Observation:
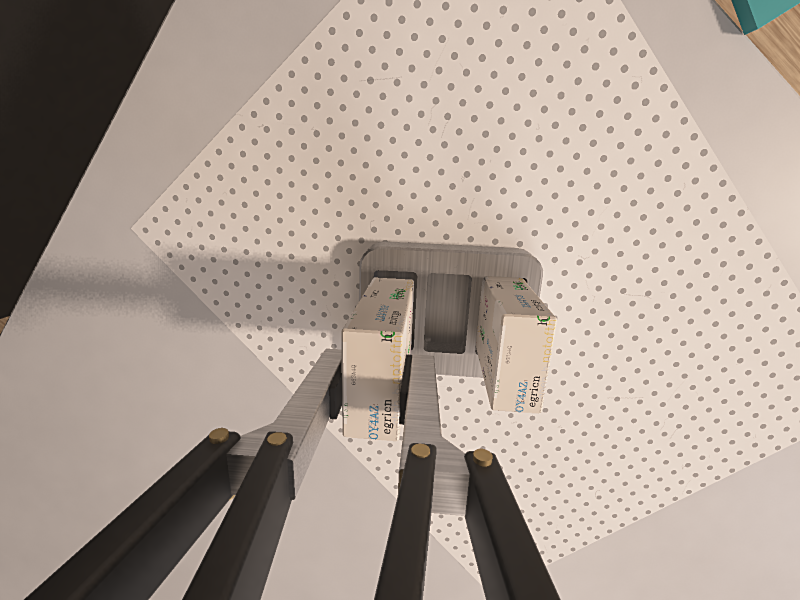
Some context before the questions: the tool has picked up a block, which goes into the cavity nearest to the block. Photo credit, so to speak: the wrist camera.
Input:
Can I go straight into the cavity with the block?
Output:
Yes. It's lined up and straight, so slide it straight in.
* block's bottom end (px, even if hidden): (392, 318)
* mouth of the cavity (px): (394, 311)
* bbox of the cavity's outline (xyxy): [372, 269, 417, 350]
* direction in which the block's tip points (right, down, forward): [0.09, -0.30, 0.95]
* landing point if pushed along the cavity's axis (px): (394, 311)
